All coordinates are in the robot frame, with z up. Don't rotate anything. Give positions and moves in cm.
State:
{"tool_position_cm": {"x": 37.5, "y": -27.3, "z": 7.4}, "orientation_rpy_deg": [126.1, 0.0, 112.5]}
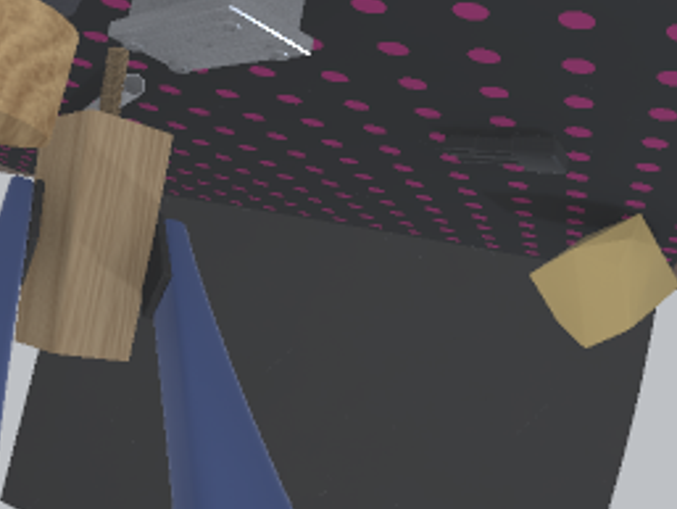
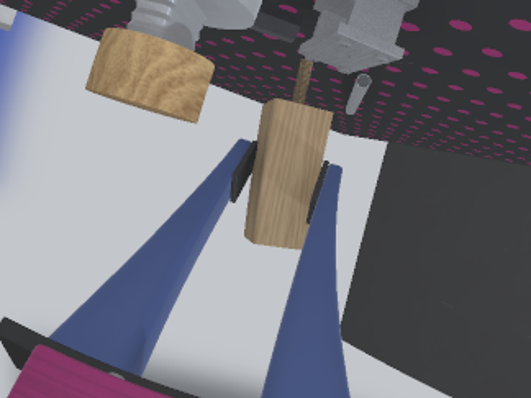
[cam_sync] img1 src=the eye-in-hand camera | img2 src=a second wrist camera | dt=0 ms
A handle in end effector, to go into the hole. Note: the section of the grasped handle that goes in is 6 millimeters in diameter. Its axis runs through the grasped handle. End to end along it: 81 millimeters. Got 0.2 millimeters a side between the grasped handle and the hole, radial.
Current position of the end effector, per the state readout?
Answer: {"x": 37.5, "y": -27.3, "z": 7.4}
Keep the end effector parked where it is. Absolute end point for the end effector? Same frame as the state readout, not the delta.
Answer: {"x": 37.5, "y": -27.3, "z": 7.4}
